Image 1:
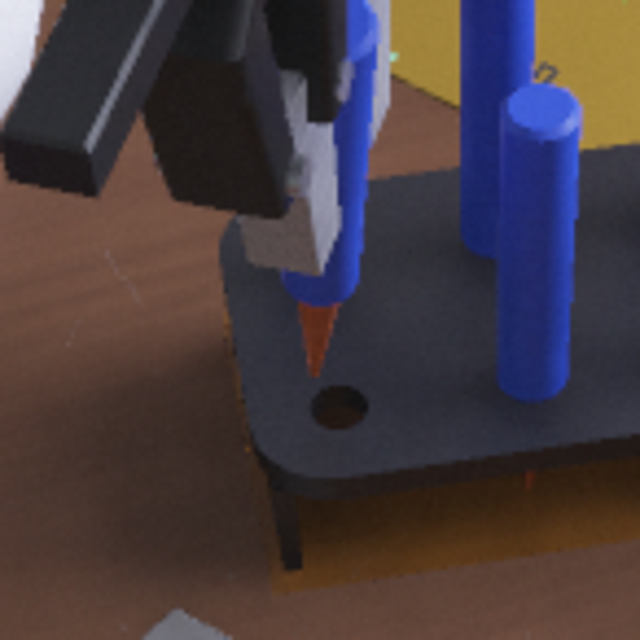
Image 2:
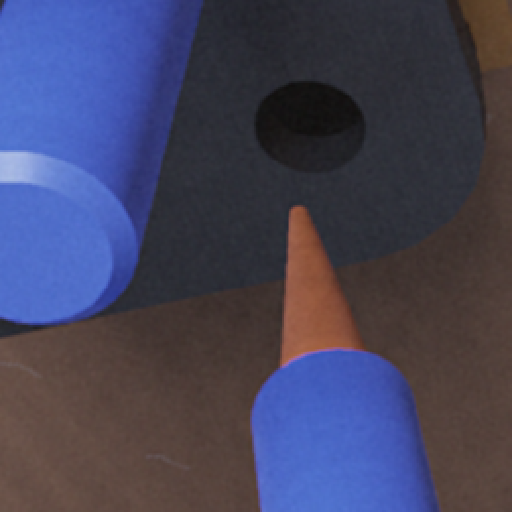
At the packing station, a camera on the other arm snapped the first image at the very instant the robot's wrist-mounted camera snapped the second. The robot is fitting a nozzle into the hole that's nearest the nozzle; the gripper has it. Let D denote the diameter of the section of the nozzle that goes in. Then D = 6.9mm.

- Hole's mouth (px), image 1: (339, 407)
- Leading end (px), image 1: (314, 373)
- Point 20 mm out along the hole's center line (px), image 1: (331, 311)
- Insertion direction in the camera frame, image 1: [0.01, 0.49, 0.87]
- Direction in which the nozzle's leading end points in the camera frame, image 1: [-0.09, 0.31, 0.95]
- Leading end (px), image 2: (299, 214)
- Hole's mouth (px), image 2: (310, 127)
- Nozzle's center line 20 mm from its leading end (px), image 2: (325, 365)
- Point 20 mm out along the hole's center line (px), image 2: (284, 293)
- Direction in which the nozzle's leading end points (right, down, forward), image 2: [-0.13, -0.49, 0.86]
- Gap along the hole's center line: 6.6 mm
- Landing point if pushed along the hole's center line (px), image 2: (307, 163)
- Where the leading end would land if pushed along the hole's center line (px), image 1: (317, 403)
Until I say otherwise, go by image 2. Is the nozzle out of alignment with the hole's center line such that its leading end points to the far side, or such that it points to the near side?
Far side
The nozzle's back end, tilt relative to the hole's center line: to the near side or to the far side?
Near side
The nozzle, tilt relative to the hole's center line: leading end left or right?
Left
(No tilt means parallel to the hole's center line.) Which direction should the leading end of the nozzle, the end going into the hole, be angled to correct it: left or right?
right
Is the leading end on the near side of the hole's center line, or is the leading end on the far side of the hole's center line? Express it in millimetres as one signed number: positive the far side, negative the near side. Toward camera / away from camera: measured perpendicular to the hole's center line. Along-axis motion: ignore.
3.3
